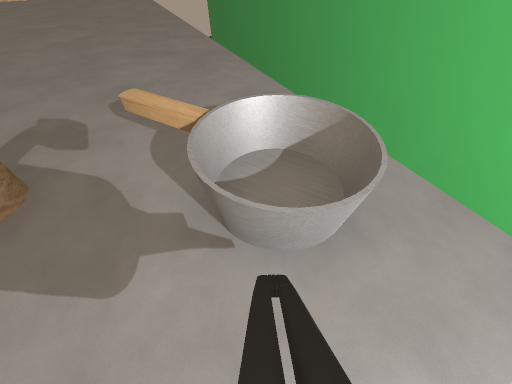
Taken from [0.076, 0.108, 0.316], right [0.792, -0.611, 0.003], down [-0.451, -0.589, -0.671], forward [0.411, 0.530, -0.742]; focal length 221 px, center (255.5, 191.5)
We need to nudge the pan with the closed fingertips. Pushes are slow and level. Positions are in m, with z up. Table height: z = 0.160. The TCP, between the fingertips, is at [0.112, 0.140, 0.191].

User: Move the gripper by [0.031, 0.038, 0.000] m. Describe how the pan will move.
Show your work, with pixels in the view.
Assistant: The push goes from [271, 277] to [270, 208].
In the view, it goes mostly up.
The center of mass is at [273, 170]. Projected to the push's height, it's at [274, 162].
The push's line passes through the center of mass.
Pushing up, through the center of mass, slides it with almost no turn.
Answer: It slides along with almost no turn.
